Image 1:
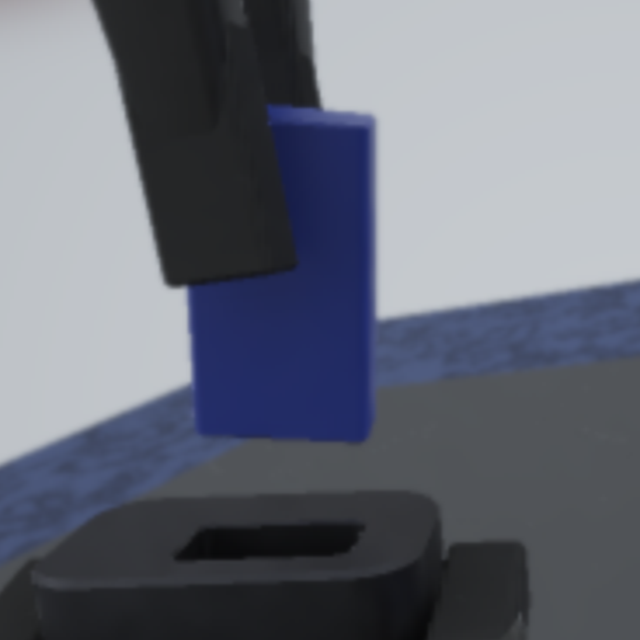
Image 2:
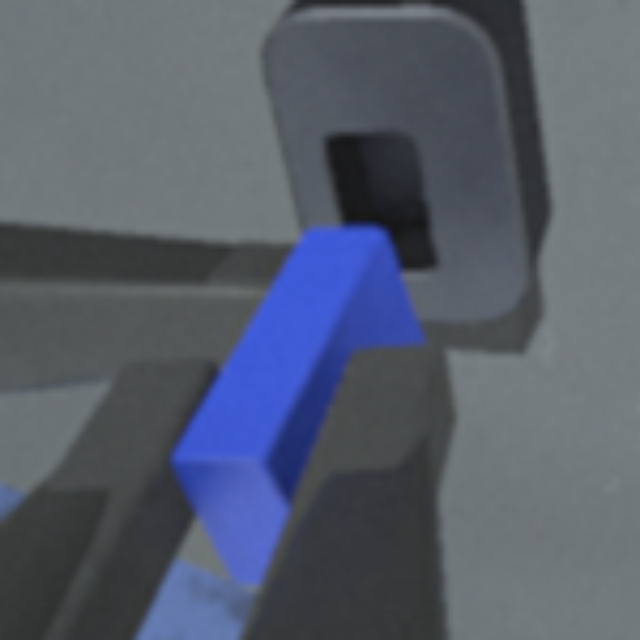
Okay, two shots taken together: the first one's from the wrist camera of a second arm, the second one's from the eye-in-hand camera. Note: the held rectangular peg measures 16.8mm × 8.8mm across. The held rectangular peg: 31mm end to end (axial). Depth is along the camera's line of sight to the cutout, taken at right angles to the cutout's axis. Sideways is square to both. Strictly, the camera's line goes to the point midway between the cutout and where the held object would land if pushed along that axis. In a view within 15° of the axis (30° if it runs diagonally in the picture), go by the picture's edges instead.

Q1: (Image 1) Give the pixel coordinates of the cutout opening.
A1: (271, 539)
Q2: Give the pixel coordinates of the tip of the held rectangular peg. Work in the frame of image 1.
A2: (288, 424)
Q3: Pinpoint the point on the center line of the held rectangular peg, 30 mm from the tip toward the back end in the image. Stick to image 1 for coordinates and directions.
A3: (280, 122)
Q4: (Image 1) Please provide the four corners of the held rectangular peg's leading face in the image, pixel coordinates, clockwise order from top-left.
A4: (213, 404), (377, 412), (367, 444), (192, 436)
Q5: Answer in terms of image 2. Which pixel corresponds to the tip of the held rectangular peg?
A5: (367, 290)
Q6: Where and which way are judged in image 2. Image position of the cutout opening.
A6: (380, 206)
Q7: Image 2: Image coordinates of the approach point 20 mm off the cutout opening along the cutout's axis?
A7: (328, 312)
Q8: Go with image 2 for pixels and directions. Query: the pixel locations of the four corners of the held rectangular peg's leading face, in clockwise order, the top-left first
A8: (301, 227), (385, 226), (429, 349), (350, 350)
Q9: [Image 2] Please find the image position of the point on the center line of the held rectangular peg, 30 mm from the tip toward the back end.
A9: (251, 517)
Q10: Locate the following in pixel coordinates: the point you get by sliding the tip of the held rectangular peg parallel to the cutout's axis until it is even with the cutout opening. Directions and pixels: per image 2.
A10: (396, 228)
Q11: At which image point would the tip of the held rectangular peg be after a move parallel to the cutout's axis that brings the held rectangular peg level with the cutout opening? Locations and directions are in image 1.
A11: (302, 534)
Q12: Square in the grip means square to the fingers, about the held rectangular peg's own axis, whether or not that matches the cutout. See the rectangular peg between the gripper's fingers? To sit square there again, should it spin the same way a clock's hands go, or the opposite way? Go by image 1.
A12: It should spin the same way as a clock's hands, by 5°.
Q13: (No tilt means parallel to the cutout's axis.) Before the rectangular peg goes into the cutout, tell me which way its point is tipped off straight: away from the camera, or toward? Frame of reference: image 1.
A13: Away
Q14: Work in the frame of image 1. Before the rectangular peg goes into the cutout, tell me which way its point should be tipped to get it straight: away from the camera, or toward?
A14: Toward
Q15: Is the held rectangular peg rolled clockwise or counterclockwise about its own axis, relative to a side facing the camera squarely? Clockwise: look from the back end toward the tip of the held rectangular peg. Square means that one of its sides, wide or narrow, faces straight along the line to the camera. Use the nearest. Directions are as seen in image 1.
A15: clockwise
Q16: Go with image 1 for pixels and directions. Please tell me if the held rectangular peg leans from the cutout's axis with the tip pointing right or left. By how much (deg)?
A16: left, 5 degrees
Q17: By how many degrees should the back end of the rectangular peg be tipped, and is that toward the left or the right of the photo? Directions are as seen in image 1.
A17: 5°, toward the left.
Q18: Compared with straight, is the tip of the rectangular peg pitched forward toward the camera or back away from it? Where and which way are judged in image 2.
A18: The tip is pitched forward toward the camera.
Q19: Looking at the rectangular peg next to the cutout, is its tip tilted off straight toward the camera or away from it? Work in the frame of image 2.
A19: Its tip is tilted off toward the camera.
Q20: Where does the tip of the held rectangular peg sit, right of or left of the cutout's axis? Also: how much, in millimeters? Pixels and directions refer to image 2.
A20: right, 2.5 mm
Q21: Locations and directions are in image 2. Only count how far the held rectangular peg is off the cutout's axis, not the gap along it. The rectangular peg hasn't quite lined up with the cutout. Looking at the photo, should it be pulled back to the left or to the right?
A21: It should be pulled back to the left.
